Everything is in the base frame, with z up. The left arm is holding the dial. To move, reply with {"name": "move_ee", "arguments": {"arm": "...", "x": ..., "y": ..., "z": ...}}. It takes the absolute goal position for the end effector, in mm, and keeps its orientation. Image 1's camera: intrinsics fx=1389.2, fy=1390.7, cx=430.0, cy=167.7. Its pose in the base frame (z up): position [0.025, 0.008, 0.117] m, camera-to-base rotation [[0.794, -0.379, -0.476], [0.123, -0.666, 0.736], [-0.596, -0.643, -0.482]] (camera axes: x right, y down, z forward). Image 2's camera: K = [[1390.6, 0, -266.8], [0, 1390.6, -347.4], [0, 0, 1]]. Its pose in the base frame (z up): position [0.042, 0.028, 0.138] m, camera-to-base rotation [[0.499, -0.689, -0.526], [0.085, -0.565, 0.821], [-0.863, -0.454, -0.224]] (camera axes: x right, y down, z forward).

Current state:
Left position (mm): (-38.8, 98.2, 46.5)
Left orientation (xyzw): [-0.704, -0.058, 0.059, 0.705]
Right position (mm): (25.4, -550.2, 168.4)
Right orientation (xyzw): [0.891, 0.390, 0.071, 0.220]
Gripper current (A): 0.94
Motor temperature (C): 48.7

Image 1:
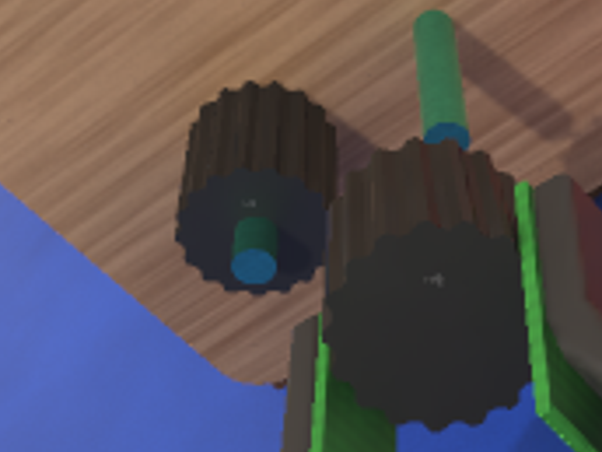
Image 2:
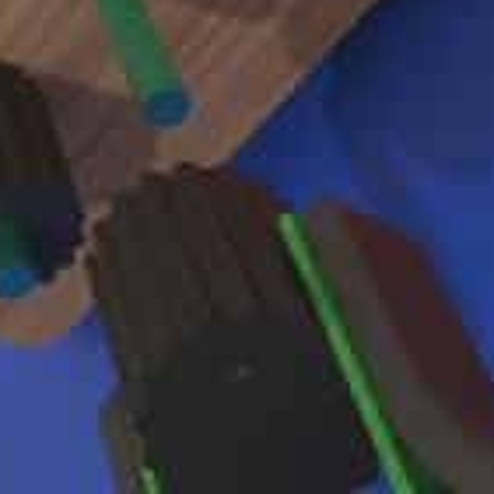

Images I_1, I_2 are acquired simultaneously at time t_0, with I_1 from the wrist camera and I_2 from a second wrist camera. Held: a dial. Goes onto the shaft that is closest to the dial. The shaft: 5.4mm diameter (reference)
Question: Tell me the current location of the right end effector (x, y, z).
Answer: (25.4, -550.2, 168.4)
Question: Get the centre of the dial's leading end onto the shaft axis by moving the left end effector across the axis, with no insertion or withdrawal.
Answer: {"name": "move_ee", "arguments": {"arm": "left", "x": -38.8, "y": 98.2, "z": 40.9}}
